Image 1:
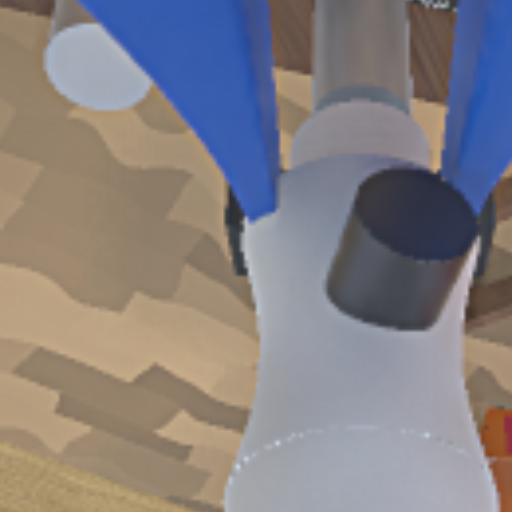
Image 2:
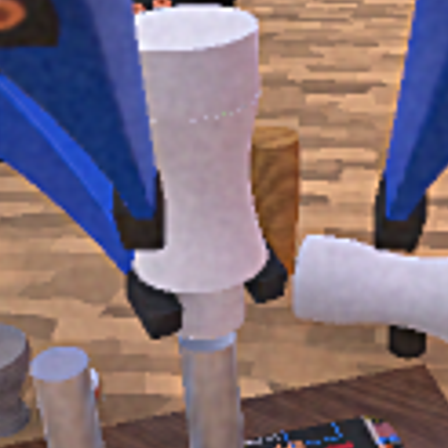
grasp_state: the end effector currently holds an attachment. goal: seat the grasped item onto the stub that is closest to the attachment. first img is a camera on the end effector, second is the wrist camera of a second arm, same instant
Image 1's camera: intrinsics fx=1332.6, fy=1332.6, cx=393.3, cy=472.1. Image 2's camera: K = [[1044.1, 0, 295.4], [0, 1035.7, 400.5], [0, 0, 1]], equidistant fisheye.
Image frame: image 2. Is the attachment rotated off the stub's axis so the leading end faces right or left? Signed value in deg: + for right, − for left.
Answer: 0.0
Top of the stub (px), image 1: (361, 125)
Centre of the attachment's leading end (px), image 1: (360, 155)
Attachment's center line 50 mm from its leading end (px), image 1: (361, 453)
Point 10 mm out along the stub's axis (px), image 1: (361, 175)
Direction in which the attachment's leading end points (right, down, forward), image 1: [-0.02, -0.82, 0.57]
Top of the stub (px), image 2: (206, 335)
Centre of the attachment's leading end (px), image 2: (205, 317)
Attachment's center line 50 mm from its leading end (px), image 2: (189, 124)
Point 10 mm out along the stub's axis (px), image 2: (203, 301)
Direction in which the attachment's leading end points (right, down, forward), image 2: [0.02, 0.78, 0.63]
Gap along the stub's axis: 6 mm
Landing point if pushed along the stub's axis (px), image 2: (206, 336)
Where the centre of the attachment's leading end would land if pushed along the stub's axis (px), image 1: (360, 127)
